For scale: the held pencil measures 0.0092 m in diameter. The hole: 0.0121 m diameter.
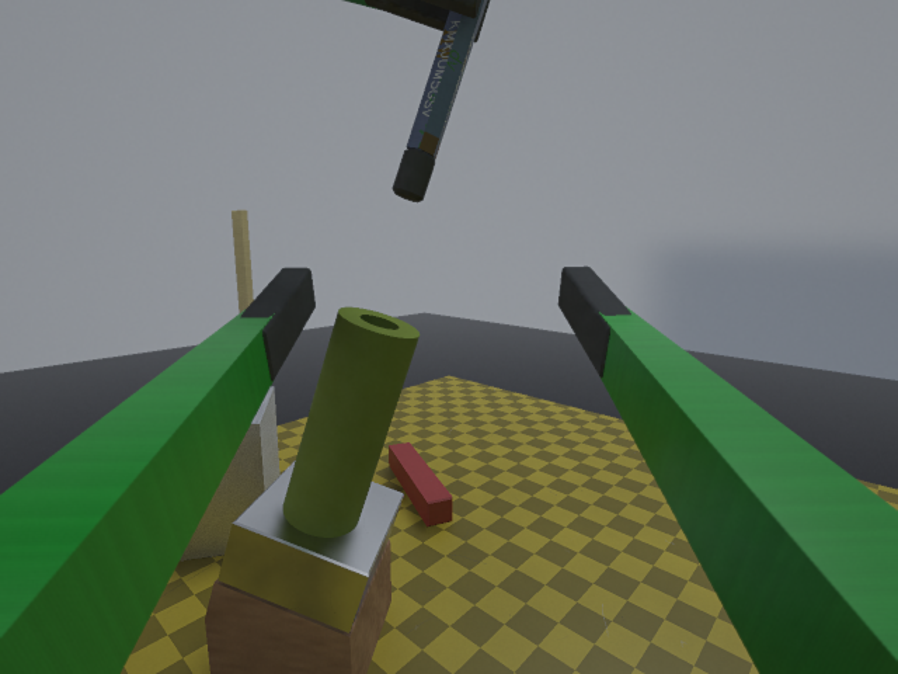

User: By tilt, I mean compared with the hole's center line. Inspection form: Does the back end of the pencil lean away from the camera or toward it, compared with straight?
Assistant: The back end leans 9° away from the camera.
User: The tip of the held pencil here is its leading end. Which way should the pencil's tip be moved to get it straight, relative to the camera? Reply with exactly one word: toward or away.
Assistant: away
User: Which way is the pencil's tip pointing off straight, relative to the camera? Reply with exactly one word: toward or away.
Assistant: toward
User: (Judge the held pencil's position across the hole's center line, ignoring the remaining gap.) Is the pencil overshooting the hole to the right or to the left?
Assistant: left
